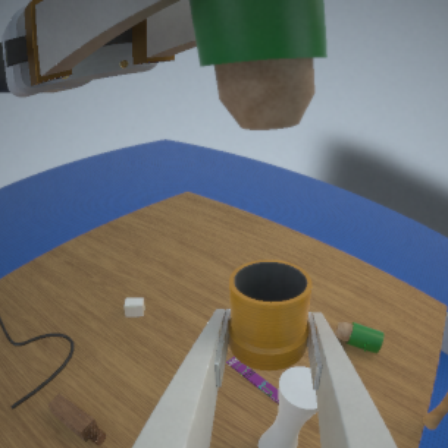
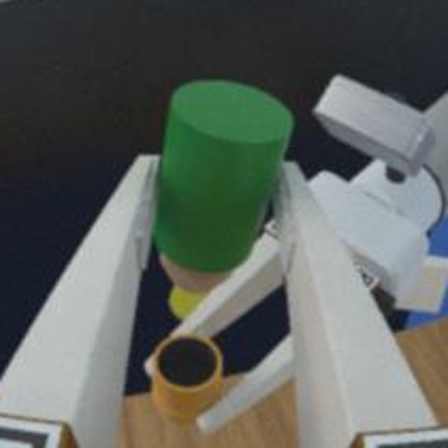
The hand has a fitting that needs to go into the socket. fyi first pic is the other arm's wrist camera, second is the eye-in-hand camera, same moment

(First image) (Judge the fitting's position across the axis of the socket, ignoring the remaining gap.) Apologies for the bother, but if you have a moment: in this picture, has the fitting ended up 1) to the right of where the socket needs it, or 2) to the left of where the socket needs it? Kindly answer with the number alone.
2
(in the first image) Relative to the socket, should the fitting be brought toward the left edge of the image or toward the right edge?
It should be brought toward the right edge.
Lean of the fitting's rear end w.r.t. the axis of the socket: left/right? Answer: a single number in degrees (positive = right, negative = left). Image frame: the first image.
-5.7
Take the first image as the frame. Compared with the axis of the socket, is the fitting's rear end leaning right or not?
No
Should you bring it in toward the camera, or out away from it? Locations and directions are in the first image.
Out away from it
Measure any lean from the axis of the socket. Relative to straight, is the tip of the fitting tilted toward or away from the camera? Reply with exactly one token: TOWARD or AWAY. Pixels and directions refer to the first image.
AWAY
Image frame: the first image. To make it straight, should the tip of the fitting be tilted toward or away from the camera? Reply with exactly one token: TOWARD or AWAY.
TOWARD
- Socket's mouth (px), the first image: [270, 280]
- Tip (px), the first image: [269, 123]
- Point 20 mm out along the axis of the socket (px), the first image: [272, 233]
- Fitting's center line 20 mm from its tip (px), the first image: [263, 61]
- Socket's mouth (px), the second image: [187, 361]
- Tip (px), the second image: [194, 275]
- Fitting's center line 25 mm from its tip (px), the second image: [205, 226]
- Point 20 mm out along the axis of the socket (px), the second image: [187, 337]
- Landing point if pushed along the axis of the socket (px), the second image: [193, 361]
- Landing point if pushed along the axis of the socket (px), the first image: [265, 282]
